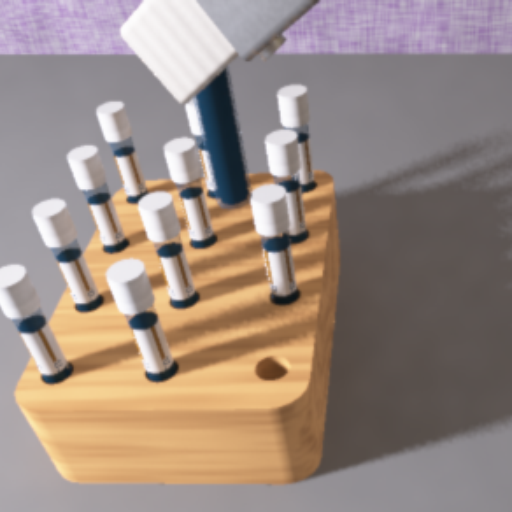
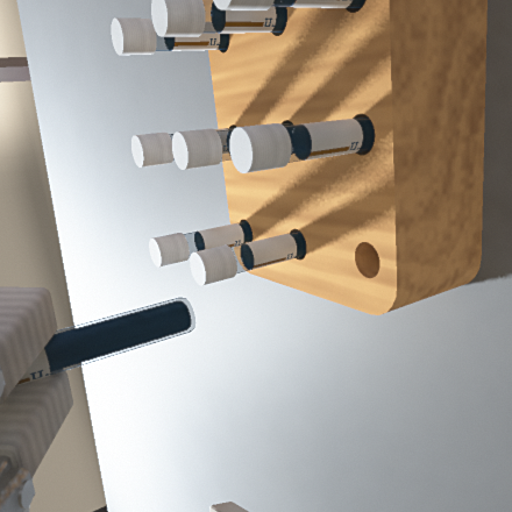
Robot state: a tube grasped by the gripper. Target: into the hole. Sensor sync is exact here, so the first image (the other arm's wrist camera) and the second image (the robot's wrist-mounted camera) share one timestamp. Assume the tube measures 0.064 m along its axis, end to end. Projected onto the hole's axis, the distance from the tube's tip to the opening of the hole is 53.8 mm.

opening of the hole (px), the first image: (272, 368)
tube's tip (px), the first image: (235, 200)
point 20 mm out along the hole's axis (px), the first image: (261, 313)
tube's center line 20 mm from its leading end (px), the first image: (217, 113)
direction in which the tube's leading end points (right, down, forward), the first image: [0.13, 0.67, 0.73]
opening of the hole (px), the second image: (367, 260)
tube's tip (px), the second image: (188, 313)
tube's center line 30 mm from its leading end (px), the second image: (51, 353)
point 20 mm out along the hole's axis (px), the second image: (308, 277)
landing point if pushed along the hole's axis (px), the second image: (365, 262)
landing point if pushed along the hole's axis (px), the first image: (270, 369)
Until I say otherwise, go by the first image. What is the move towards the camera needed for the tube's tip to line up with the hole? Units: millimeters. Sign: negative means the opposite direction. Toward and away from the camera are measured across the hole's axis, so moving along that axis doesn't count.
-0.5
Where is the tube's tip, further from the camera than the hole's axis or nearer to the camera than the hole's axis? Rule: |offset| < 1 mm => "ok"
ok
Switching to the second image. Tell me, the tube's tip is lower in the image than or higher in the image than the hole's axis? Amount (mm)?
lower, 0.5 mm
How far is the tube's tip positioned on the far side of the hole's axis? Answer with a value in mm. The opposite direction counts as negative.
0.7
